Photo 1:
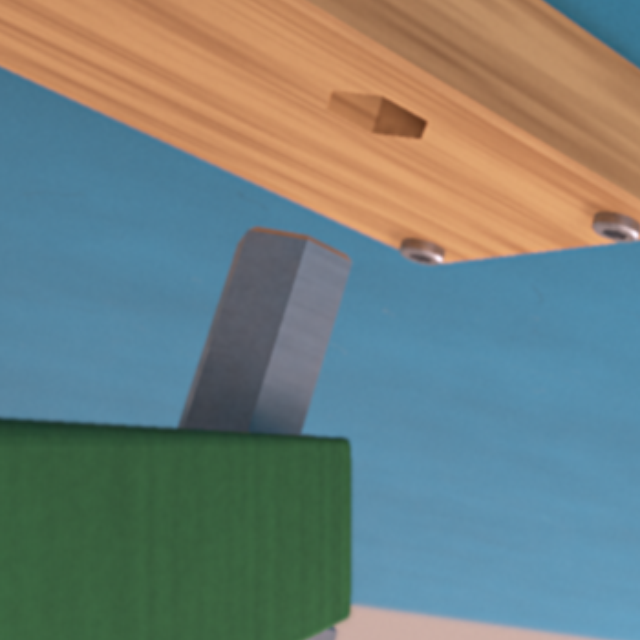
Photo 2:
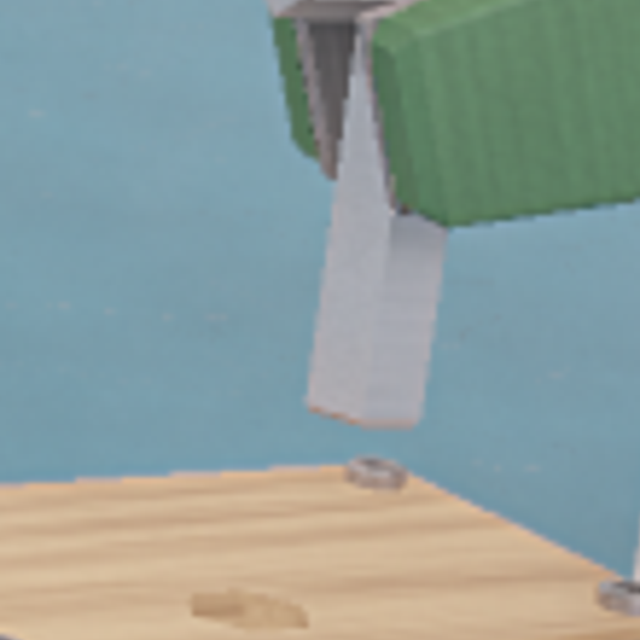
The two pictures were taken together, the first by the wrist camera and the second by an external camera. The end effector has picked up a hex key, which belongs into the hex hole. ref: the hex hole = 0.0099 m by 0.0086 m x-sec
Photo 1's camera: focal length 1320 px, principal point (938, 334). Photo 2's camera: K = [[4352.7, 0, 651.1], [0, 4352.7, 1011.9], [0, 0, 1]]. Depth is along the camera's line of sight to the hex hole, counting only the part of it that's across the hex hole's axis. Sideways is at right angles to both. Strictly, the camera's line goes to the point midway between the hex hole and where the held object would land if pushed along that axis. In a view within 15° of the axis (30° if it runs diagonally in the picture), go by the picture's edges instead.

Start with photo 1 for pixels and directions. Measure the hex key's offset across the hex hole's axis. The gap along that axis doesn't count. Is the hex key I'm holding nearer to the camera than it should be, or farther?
It's nearer than it should be.
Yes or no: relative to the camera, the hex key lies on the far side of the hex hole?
No
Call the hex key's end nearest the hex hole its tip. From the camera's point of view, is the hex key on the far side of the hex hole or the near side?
The near side
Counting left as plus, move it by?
-3.0 mm
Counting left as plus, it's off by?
3.0 mm
